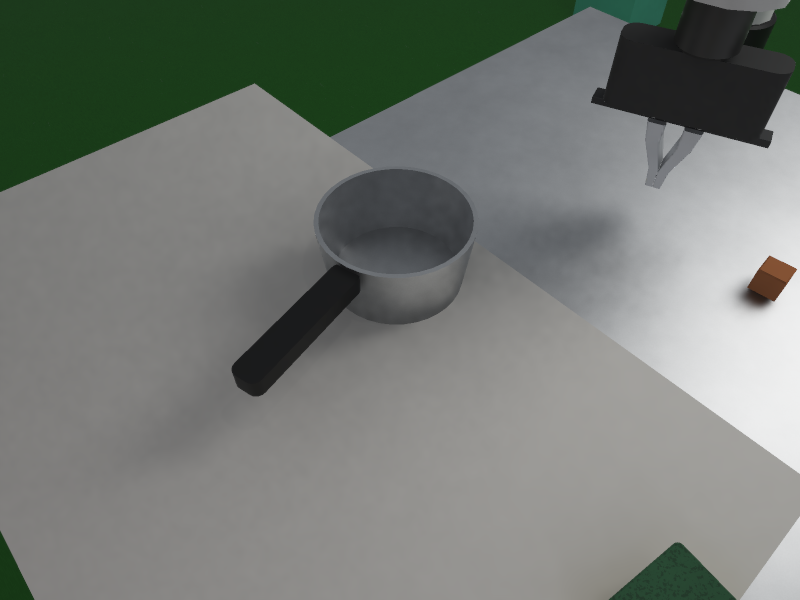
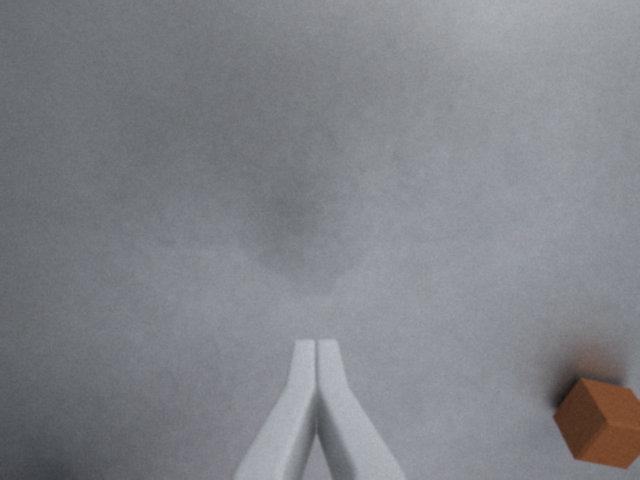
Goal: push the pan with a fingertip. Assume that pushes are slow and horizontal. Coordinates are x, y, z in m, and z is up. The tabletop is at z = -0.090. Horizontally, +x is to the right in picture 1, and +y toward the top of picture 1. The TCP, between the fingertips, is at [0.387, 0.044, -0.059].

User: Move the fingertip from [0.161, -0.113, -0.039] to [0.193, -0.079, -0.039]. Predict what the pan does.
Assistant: It slides, and turns counterclockwise by about 25° (seen from above).
